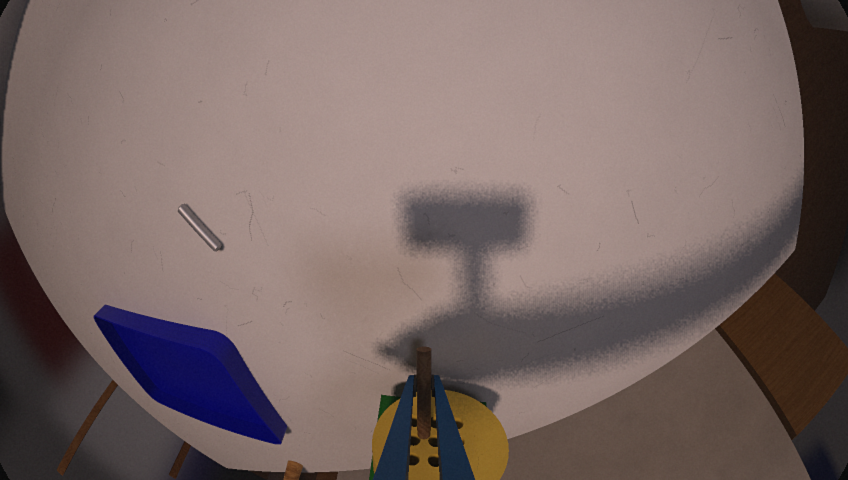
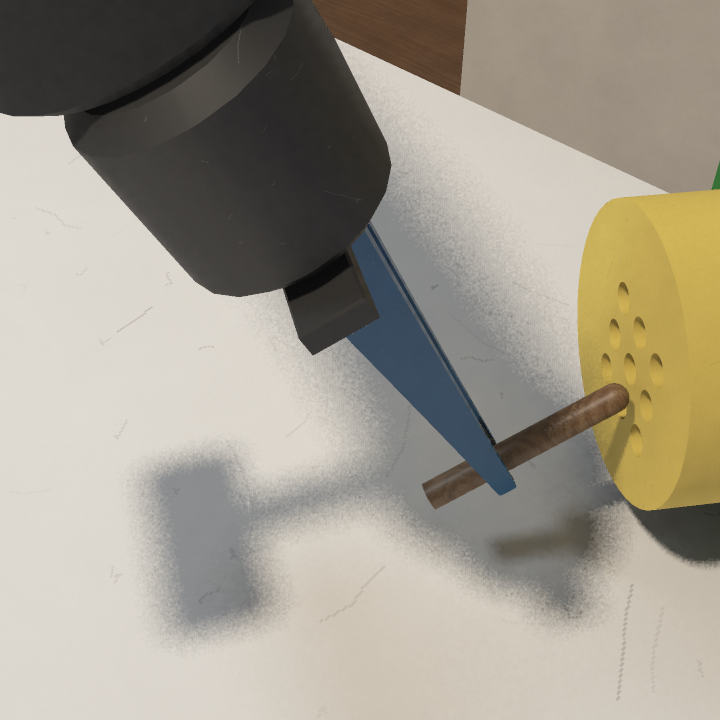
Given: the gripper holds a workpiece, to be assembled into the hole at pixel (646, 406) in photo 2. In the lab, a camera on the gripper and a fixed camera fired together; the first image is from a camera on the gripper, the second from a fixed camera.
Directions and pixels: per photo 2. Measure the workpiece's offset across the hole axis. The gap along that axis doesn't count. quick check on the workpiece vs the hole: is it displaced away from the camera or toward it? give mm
away from the camera, 4.3 mm
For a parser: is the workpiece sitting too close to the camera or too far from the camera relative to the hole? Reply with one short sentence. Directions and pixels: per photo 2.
It is too far from the camera.
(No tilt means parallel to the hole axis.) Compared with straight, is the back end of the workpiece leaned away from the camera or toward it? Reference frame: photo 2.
Away from the camera
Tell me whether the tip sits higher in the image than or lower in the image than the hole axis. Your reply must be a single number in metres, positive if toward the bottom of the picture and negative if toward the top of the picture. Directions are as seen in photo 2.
-0.0047
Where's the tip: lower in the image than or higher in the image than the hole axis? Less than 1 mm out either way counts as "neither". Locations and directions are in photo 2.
higher
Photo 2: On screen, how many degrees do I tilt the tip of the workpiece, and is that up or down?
22°, down
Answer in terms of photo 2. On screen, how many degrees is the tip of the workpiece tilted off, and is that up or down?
22°, up
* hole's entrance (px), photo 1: (413, 439)
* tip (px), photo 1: (423, 438)
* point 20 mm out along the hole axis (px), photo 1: (416, 425)
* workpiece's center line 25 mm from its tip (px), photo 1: (423, 405)
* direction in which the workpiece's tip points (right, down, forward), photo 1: [0.00, 1.00, 0.00]
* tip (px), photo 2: (627, 390)
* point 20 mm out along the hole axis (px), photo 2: (572, 414)
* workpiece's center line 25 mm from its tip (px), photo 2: (544, 434)
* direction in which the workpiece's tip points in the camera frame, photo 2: [0.86, -0.48, -0.16]
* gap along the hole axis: 0.0031 m
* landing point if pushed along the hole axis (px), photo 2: (638, 389)
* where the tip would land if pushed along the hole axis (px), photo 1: (423, 439)
